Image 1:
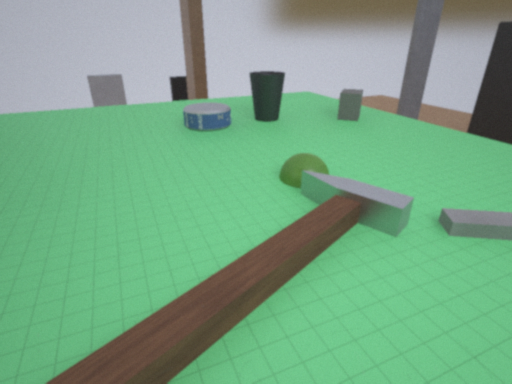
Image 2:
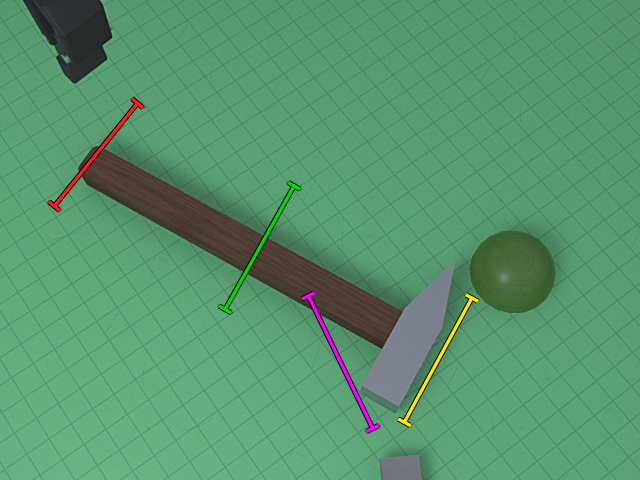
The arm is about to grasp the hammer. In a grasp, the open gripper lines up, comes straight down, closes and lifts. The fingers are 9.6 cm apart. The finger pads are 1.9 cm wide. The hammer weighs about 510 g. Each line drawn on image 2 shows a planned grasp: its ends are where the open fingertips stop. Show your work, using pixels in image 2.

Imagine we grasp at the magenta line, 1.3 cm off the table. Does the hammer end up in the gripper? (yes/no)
Open fingertips: [308, 295] and [372, 428]
Way in: a finger hits the hammer at [321, 285].
Answer: no
